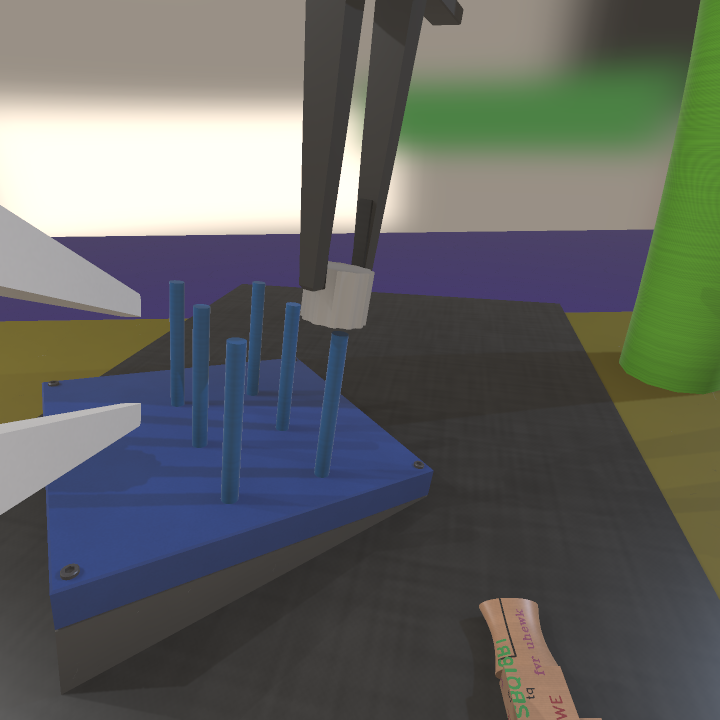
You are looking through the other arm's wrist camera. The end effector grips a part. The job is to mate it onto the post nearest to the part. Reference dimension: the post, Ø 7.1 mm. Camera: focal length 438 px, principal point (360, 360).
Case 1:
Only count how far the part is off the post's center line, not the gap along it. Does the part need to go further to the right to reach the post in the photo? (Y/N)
Y

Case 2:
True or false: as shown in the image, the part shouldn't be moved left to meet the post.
True

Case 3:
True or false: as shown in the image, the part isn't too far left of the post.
False

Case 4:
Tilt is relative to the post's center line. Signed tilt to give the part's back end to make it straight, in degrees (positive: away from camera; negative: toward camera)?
-2.4°

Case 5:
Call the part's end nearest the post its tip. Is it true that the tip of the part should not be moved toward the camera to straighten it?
Yes

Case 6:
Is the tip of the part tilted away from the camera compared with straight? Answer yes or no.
no
